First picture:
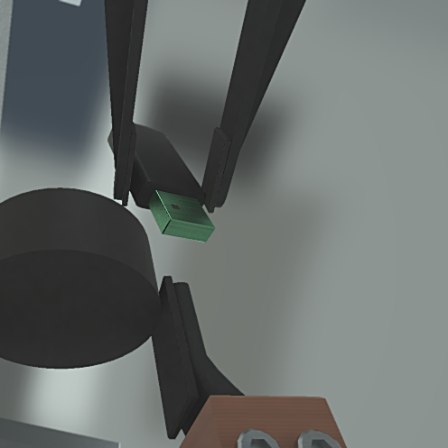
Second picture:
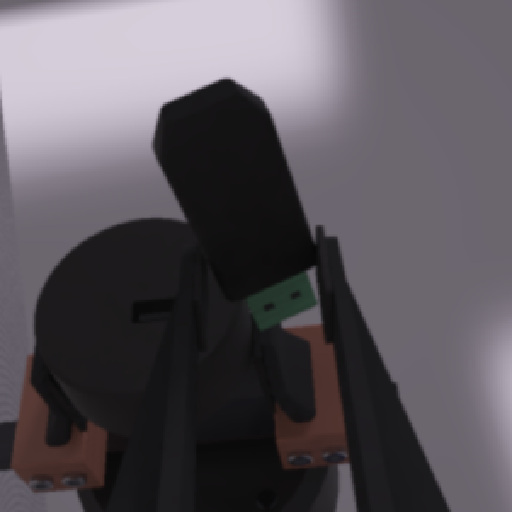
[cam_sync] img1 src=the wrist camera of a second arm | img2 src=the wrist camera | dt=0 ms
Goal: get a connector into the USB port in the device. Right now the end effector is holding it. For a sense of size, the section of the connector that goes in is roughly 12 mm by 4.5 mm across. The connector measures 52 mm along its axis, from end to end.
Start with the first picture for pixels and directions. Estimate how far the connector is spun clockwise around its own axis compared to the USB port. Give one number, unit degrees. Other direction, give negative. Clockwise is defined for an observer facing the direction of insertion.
-18

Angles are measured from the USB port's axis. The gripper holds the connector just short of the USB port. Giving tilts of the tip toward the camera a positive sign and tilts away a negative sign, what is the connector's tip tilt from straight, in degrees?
+3°

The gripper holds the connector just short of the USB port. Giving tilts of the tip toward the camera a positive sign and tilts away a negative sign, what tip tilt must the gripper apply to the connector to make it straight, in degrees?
-3°

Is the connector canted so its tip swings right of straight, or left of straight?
Right

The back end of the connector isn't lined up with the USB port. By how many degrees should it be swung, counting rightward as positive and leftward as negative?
+8°

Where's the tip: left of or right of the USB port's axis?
Right

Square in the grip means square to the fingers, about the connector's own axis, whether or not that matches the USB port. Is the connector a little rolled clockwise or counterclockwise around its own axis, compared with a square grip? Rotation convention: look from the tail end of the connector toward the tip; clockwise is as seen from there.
Counterclockwise

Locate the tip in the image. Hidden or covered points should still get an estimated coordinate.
(189, 231)

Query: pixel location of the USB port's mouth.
(83, 247)

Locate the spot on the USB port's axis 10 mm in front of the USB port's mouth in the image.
(81, 219)

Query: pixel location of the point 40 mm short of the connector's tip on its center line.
(142, 148)

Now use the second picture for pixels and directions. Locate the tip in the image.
(285, 310)

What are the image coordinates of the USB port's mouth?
(163, 309)

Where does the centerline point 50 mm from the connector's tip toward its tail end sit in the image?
(202, 110)

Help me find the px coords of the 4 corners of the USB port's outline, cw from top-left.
(132, 301), (194, 295), (194, 316), (131, 323)

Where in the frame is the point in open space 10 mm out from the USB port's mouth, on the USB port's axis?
(151, 280)

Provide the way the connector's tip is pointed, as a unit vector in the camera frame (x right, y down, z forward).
[0.25, 0.65, 0.72]

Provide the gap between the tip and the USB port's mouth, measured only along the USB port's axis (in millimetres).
1.5 mm

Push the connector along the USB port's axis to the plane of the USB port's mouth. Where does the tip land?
(286, 314)

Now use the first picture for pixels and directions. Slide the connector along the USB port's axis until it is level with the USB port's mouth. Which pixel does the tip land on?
(190, 235)

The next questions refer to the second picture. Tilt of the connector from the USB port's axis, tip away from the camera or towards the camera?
Towards

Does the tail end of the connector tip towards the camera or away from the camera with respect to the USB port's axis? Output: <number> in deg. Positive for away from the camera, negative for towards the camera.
7
